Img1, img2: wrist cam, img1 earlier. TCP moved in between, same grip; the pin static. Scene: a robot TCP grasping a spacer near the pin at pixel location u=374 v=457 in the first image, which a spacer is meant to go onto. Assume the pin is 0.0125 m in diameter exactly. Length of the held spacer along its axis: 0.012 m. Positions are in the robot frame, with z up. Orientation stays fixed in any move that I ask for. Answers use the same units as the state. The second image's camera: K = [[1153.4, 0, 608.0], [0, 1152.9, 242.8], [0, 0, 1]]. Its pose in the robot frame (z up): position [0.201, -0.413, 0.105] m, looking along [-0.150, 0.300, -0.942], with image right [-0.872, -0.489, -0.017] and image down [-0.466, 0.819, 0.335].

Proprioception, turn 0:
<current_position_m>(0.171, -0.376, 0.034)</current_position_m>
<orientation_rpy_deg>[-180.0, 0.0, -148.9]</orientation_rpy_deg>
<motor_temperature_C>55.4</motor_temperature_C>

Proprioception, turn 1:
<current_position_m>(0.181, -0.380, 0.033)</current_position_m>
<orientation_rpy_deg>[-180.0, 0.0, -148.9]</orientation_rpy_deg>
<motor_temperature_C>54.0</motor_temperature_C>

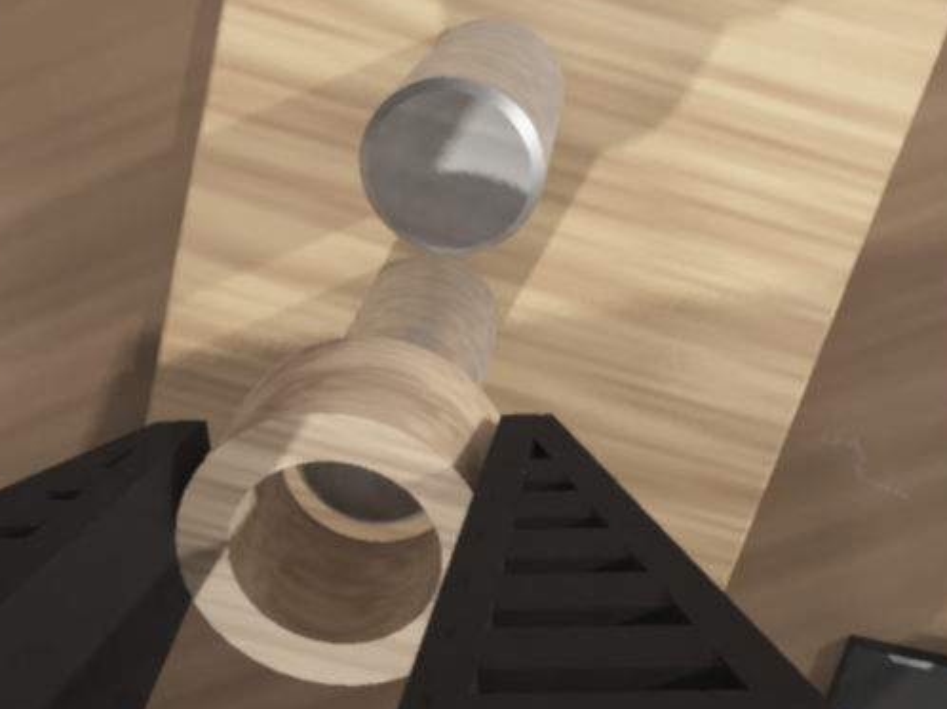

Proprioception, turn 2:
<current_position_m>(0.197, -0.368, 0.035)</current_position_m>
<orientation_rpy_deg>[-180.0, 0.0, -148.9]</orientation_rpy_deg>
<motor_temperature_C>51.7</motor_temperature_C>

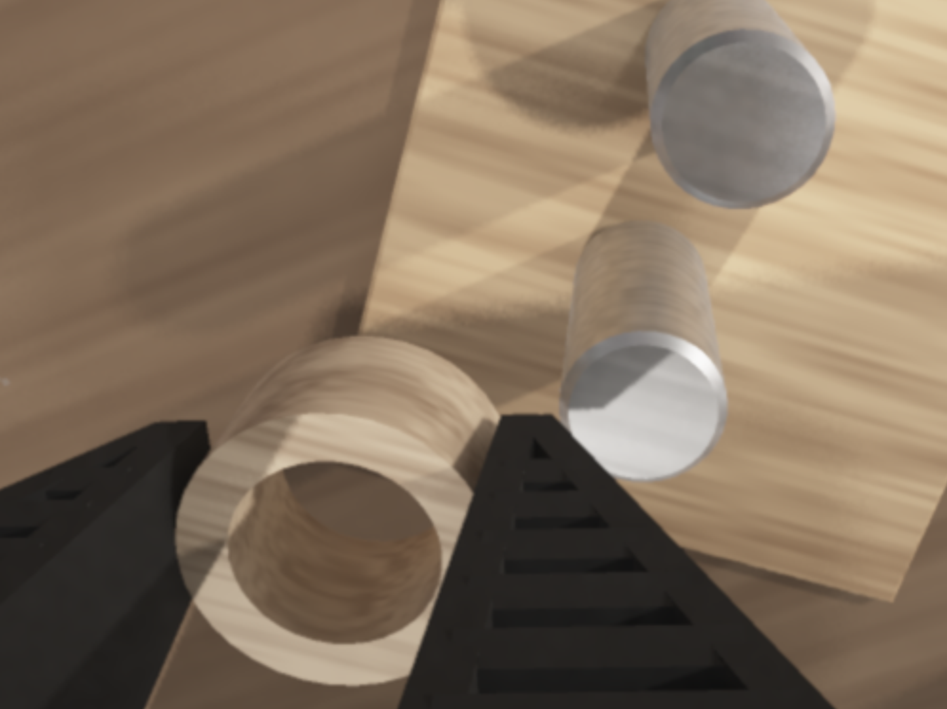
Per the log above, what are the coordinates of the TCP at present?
(0.197, -0.368, 0.035)
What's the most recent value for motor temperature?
51.7 C
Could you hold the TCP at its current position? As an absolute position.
(0.197, -0.368, 0.035)
